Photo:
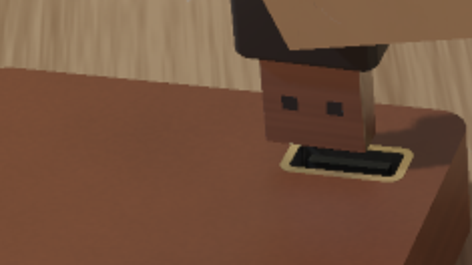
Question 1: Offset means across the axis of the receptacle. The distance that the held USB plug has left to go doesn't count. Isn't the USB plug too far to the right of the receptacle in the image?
No
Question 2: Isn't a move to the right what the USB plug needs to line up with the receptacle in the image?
Yes
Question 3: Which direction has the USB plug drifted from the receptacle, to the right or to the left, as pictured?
It has drifted to the left.
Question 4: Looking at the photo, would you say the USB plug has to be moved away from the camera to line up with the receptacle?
No
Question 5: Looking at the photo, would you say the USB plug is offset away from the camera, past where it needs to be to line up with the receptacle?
Yes
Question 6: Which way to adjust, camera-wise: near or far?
Near.
